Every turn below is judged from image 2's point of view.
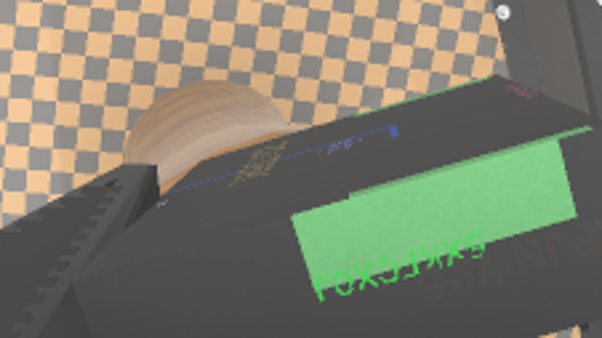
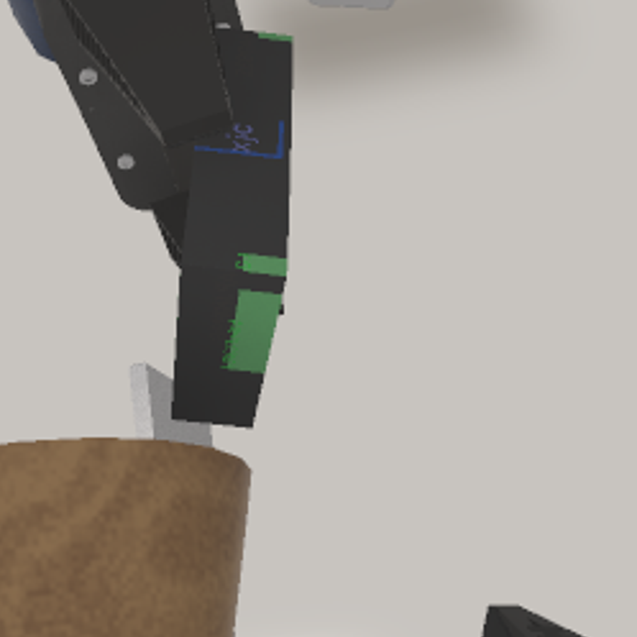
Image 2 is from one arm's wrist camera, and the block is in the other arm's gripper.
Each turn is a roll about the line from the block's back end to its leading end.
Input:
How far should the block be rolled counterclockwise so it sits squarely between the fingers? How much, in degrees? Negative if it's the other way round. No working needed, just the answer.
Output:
16.7
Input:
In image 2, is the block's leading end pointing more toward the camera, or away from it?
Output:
toward
